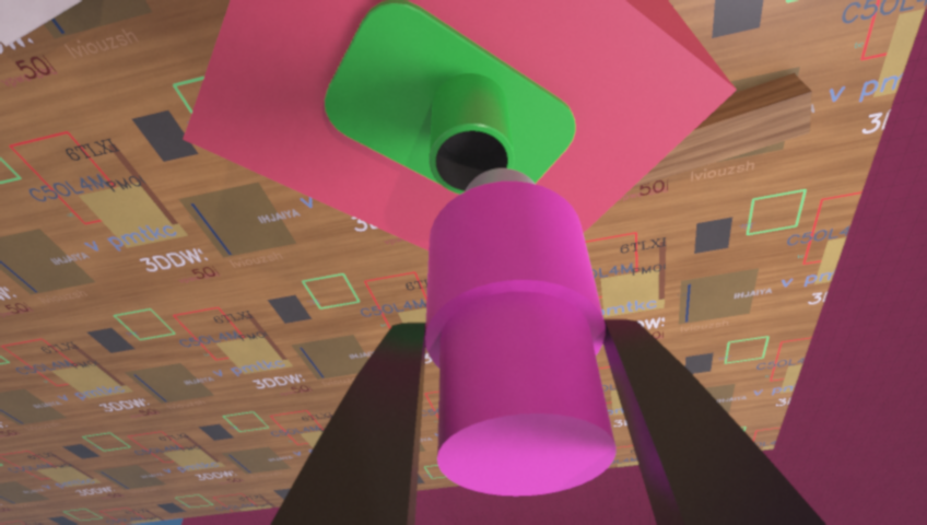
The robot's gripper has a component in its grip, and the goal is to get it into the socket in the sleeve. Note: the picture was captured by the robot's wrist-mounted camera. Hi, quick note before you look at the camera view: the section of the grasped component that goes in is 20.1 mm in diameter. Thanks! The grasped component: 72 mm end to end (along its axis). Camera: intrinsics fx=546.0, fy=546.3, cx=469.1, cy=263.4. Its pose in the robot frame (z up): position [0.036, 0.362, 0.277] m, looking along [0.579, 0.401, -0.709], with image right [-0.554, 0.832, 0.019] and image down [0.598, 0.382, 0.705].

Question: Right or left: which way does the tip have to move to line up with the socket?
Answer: left

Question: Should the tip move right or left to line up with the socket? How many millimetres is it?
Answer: left, 7 mm

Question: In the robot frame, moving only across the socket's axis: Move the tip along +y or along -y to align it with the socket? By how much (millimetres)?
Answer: -y, 7 mm

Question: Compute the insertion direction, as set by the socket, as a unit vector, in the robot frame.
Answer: [0.00, 0.00, -1.00]

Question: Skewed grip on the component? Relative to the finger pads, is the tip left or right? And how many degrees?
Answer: 0°

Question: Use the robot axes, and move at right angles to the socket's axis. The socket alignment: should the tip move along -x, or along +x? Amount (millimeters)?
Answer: +x, 3 mm

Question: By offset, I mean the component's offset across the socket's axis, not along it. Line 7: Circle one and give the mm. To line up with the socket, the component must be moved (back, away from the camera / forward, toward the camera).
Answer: Forward, toward the camera, 2 mm

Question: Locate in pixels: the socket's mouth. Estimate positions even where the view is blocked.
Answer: (471, 162)

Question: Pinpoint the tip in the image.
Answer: (501, 198)

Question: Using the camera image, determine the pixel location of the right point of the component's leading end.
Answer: (537, 195)

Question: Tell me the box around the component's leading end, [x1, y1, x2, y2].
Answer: [465, 168, 537, 225]

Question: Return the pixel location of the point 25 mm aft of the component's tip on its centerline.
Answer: (507, 265)

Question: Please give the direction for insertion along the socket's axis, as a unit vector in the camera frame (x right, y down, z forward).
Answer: [-0.02, -0.70, 0.71]

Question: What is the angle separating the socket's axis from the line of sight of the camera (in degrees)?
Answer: 34°

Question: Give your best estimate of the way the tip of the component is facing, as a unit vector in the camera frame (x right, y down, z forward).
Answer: [-0.02, -0.70, 0.71]

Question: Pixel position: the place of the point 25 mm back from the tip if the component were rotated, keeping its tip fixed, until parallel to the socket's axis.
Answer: (507, 265)

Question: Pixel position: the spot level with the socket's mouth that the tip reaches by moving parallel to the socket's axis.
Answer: (497, 166)
